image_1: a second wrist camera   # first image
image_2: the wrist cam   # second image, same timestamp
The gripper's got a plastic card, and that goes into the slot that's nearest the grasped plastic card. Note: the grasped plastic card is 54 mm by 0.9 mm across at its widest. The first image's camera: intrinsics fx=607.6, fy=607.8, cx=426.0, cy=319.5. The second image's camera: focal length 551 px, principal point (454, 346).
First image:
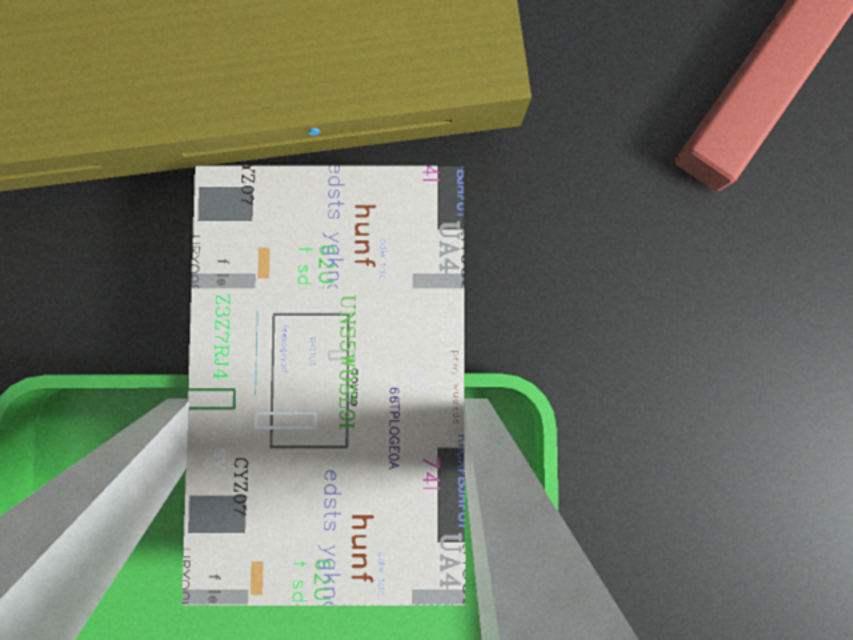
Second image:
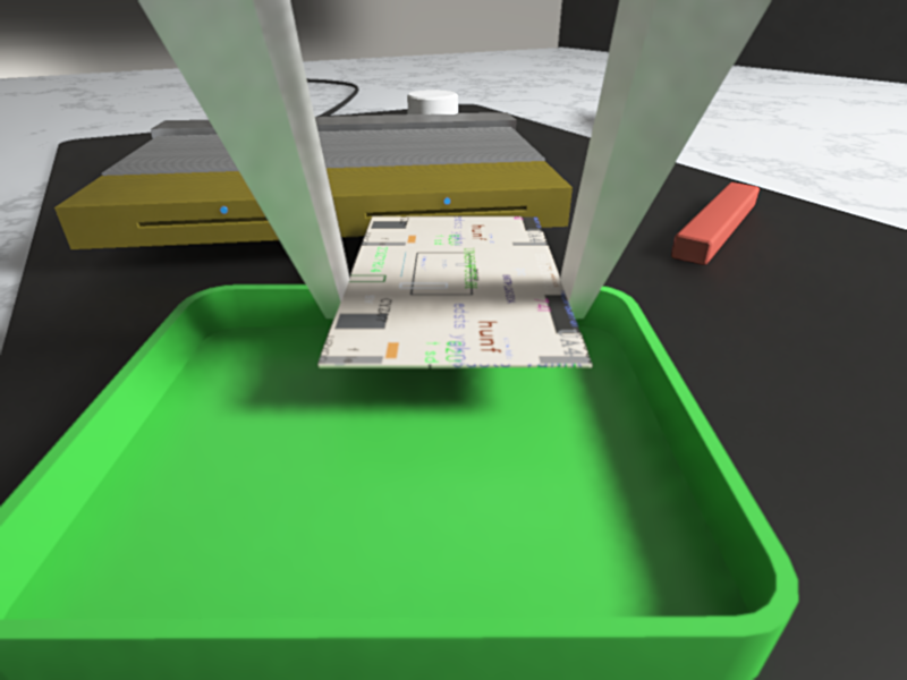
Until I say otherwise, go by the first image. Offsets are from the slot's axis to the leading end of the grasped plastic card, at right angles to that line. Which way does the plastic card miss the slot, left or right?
right
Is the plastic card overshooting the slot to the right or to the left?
right
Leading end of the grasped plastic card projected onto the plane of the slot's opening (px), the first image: (326, 137)
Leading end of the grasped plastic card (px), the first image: (329, 166)
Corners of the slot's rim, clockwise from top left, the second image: (369, 213), (522, 207), (522, 210), (369, 217)
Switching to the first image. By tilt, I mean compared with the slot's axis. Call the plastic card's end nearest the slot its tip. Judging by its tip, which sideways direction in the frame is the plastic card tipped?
Right
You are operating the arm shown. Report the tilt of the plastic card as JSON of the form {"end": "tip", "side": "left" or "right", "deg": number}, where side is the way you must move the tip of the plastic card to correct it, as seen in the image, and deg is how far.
{"end": "tip", "side": "left", "deg": 7}
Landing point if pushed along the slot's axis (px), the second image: (452, 211)
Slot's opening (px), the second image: (447, 212)
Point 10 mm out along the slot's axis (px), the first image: (323, 186)
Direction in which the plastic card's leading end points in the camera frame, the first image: [0.00, -1.00, 0.08]
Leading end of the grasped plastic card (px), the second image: (454, 217)
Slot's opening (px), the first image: (317, 138)
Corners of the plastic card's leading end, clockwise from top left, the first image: (202, 165), (456, 165), (455, 167), (204, 167)
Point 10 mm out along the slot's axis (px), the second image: (450, 222)
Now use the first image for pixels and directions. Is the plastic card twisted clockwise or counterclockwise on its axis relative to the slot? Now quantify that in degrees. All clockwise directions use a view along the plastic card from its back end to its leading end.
0 degrees
